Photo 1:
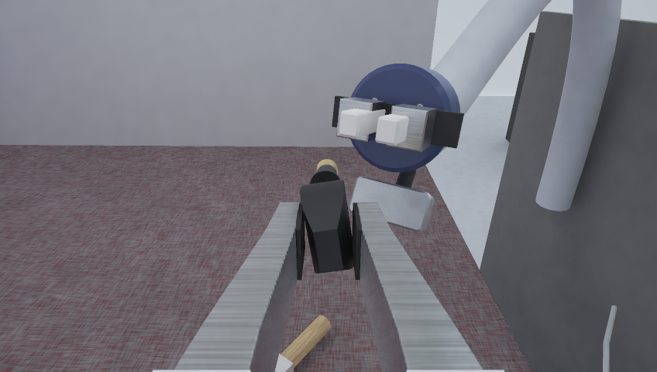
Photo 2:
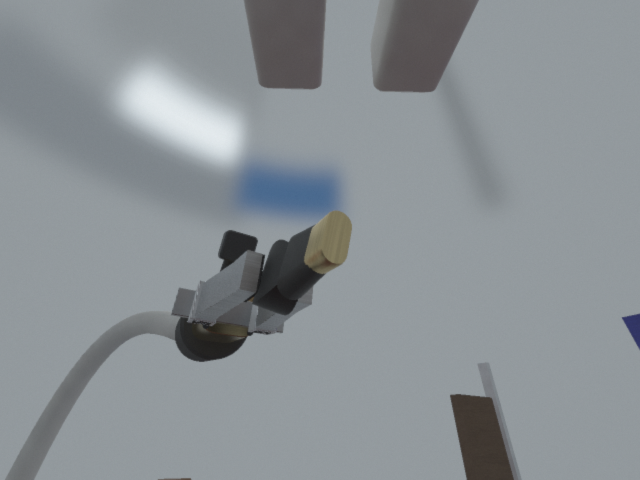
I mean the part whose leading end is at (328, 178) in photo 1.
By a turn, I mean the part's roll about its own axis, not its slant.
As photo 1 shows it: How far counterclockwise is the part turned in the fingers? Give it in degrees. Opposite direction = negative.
8

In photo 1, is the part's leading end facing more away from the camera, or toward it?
away
